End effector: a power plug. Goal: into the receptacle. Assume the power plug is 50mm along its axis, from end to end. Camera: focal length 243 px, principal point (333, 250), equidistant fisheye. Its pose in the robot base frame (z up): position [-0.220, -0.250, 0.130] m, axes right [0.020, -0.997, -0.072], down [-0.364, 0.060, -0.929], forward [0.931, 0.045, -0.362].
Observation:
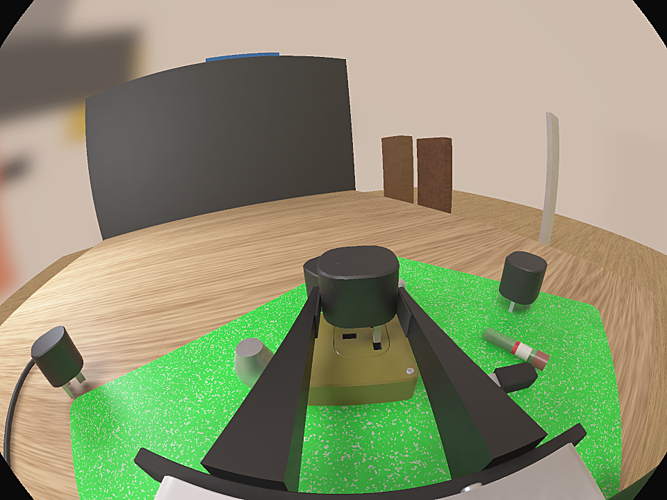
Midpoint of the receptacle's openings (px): (360, 335)
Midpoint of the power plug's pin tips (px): (359, 329)
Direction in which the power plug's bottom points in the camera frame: [0.08, 0.92, 0.39]
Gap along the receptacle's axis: 6.6 mm
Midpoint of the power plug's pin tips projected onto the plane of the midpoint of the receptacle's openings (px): (359, 336)
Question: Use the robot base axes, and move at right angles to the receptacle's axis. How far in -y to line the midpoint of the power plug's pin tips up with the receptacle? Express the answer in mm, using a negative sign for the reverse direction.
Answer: 0.8
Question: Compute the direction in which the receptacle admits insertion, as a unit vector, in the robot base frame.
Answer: [0.00, 0.00, -1.00]
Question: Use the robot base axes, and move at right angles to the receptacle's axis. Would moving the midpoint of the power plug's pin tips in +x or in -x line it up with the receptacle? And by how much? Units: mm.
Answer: 1.1 mm +x
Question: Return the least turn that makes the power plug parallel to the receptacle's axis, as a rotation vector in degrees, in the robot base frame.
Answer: [0, 2, 0]
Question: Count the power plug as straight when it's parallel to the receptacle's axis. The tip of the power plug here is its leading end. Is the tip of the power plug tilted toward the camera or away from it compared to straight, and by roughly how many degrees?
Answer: Away from the camera, 2°
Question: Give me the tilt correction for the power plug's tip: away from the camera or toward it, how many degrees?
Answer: Toward the camera, 2°
